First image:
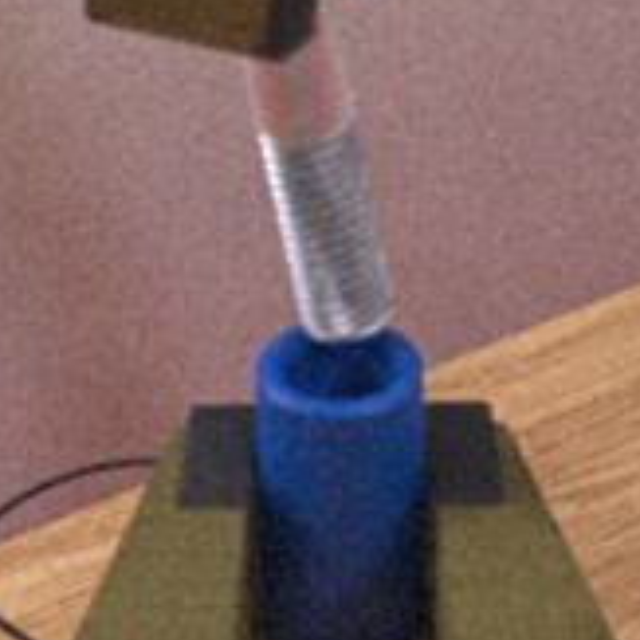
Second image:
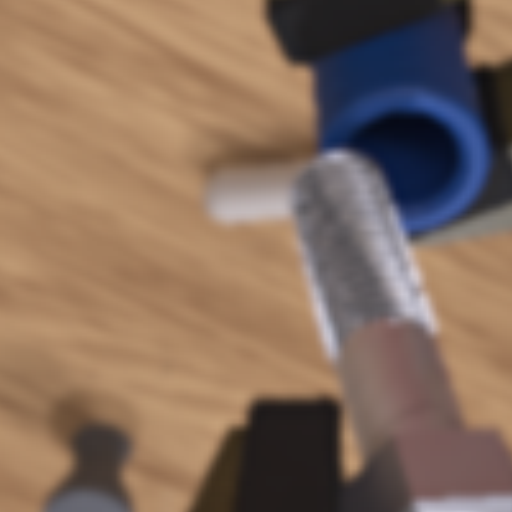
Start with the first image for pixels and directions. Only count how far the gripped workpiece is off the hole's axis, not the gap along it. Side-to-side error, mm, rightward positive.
1 mm
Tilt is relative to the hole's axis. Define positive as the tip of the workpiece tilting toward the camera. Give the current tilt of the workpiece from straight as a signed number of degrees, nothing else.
-5
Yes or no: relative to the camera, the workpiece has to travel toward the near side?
Yes
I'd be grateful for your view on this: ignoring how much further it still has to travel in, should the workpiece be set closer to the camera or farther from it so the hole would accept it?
closer
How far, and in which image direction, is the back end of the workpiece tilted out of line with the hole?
9° to the left
